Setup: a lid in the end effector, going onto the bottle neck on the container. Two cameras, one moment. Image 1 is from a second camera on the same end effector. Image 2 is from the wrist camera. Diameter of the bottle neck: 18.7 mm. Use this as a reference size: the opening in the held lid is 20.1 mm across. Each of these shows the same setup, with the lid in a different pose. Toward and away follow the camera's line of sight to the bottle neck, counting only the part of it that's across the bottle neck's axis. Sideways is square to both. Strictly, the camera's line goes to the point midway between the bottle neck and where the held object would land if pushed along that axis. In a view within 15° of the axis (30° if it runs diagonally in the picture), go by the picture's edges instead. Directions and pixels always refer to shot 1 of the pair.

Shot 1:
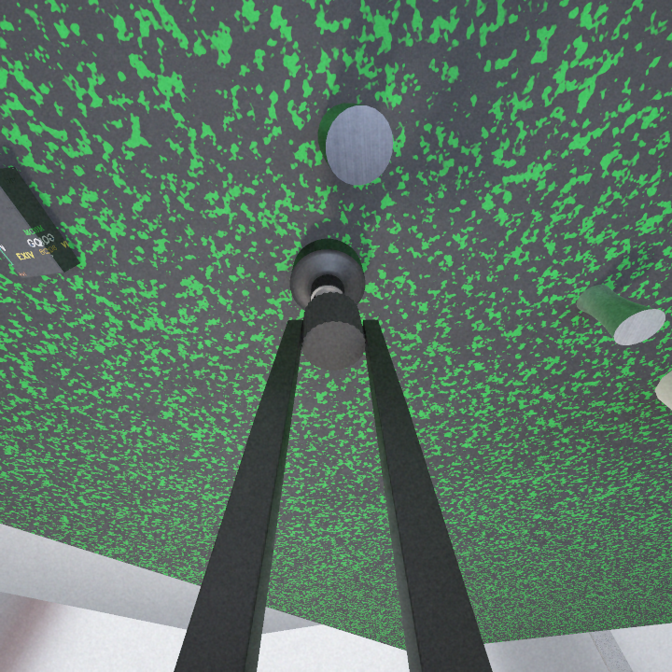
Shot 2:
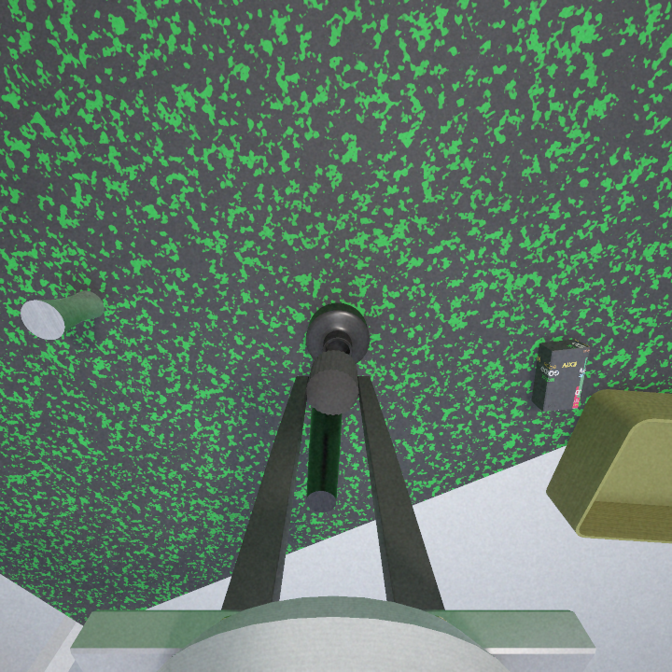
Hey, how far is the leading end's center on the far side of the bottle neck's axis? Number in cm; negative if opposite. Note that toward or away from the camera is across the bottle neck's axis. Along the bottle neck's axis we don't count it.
-0.3

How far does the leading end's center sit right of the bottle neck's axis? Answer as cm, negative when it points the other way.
0.2

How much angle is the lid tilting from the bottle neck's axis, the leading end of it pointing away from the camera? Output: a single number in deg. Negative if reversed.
-1.0

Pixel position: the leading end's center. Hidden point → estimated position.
x=331, y=316

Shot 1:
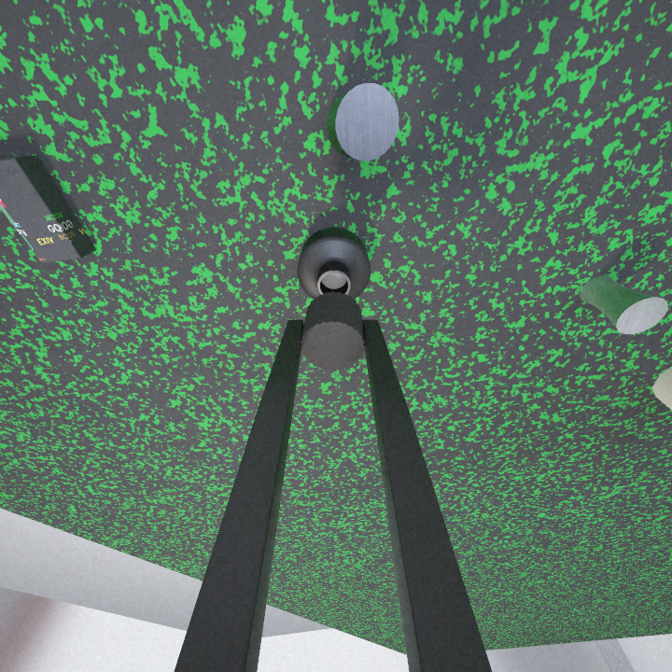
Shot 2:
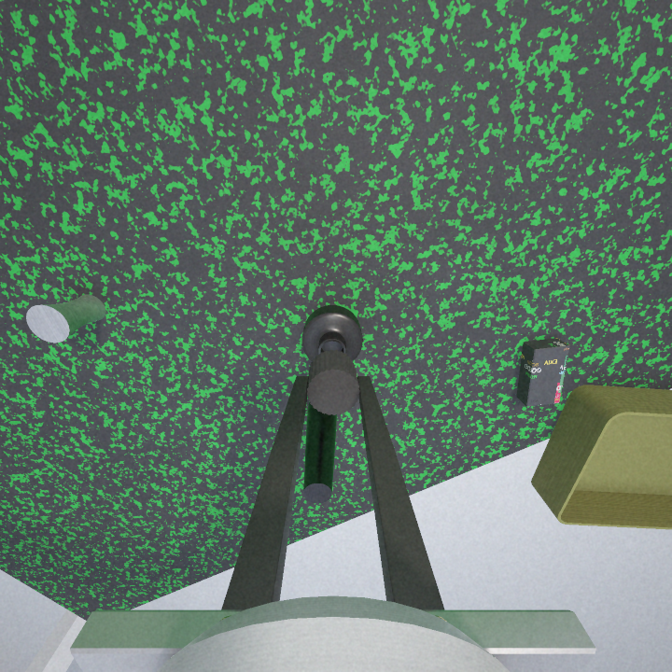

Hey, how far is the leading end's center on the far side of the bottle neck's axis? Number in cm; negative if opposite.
0.2

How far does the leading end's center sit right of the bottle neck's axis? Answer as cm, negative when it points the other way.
0.0

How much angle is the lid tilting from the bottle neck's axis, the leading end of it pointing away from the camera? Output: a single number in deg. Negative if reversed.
-1.9

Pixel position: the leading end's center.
x=334, y=316

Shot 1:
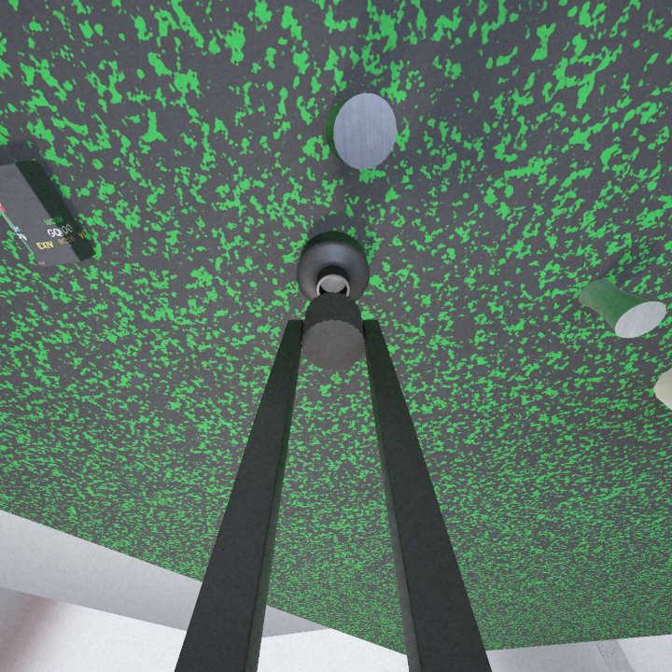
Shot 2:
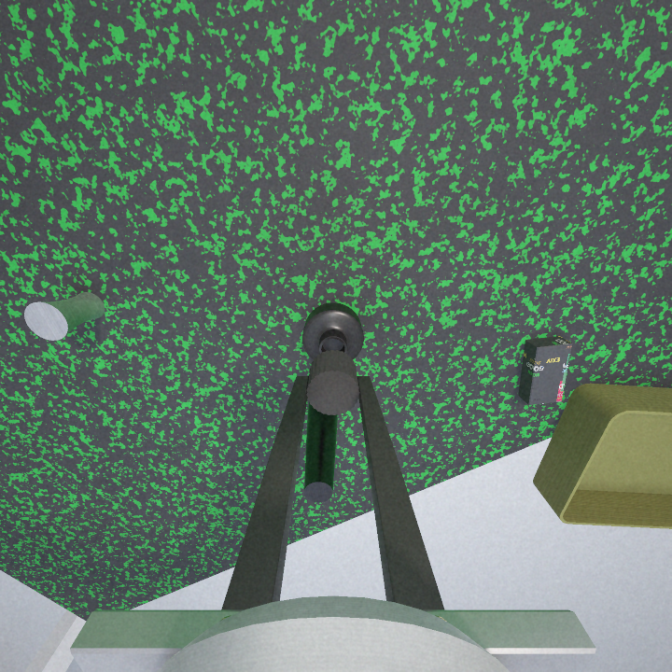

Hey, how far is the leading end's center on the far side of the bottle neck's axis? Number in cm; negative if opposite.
0.0

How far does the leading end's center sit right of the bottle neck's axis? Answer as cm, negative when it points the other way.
0.0

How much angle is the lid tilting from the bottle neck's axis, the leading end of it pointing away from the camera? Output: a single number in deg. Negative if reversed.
0.0

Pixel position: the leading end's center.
x=333, y=316

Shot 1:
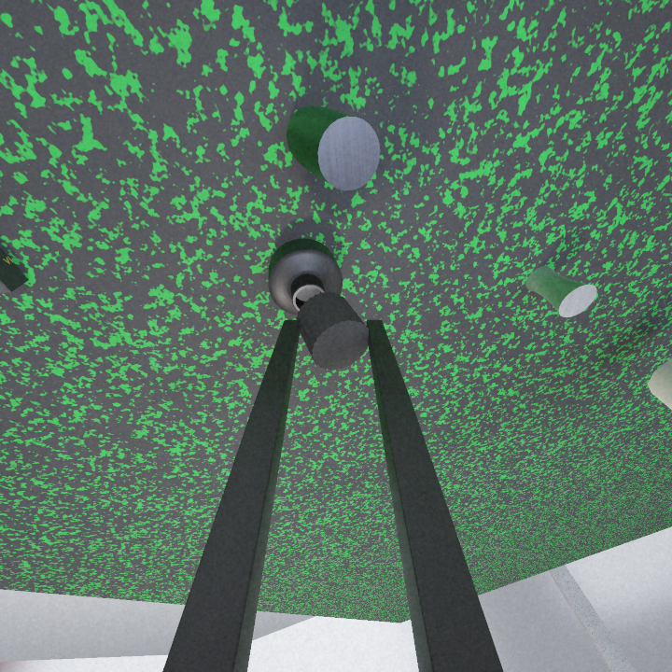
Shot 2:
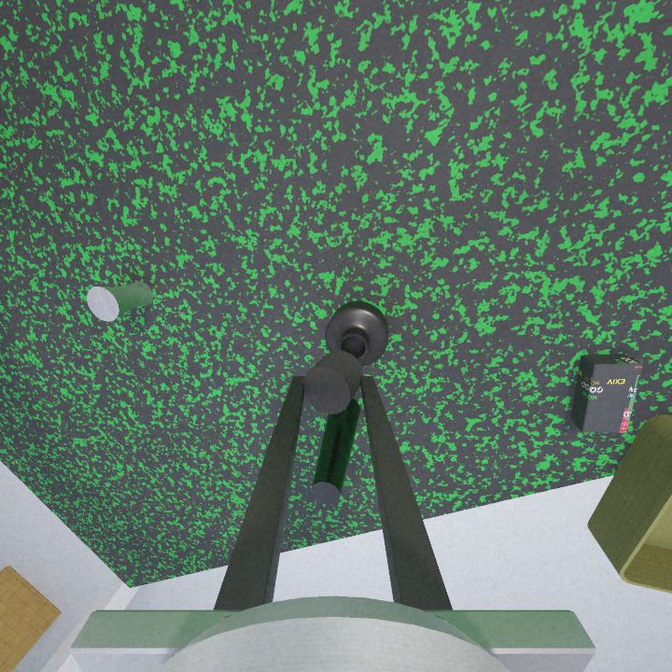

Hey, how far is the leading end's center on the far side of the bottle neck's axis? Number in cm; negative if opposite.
-0.4

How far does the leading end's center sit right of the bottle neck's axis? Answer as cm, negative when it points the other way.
0.5

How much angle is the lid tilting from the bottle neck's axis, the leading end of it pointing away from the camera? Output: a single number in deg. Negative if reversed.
-3.7

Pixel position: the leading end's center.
x=323, y=316

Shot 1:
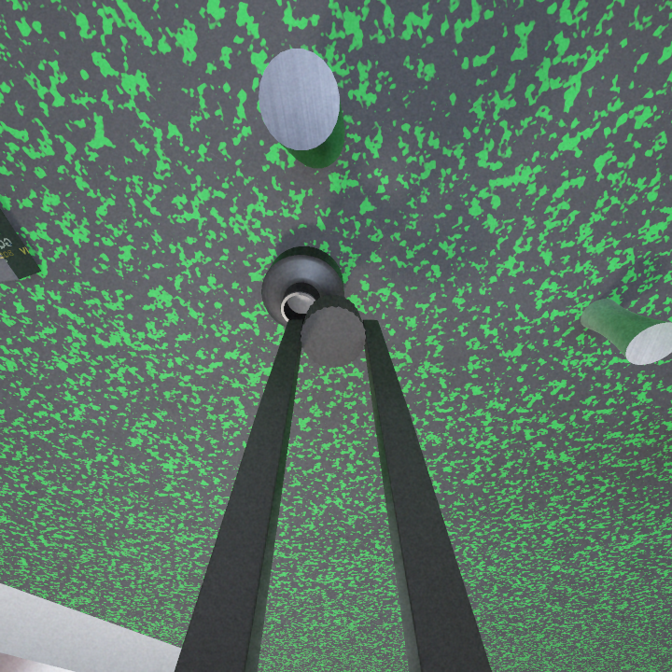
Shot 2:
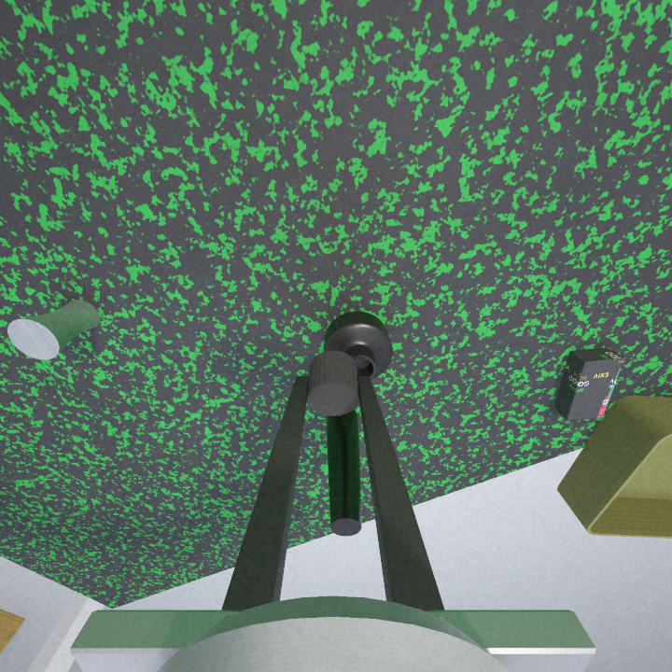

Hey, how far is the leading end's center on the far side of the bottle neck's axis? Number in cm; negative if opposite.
0.2

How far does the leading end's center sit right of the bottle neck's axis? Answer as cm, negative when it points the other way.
1.6

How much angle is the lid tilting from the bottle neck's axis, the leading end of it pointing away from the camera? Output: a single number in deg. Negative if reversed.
11.1

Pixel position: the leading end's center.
x=332, y=321

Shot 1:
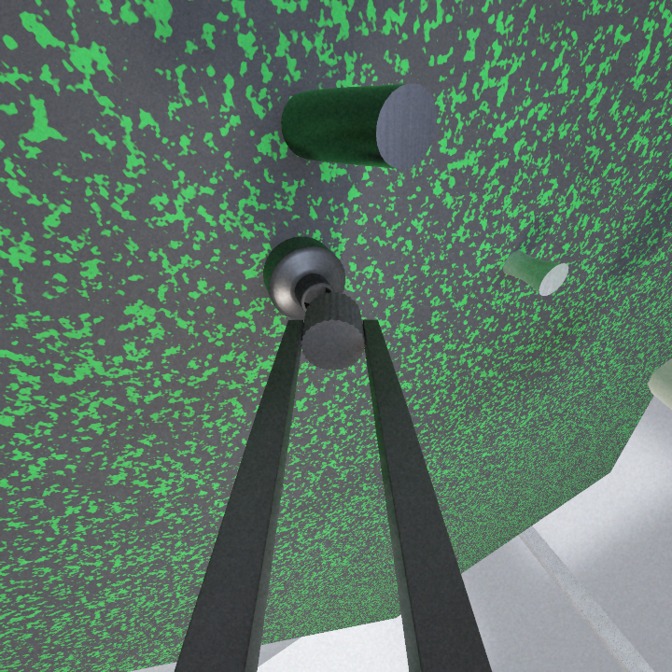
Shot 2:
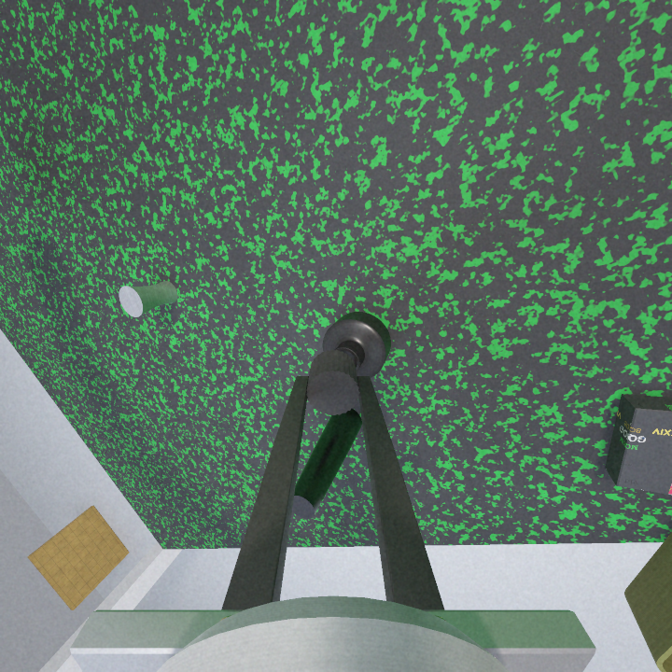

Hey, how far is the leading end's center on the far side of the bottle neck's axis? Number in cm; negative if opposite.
0.2

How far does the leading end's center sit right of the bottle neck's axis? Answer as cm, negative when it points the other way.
0.1

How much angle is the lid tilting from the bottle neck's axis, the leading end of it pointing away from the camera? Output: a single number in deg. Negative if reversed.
11.1

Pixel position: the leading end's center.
x=333, y=316
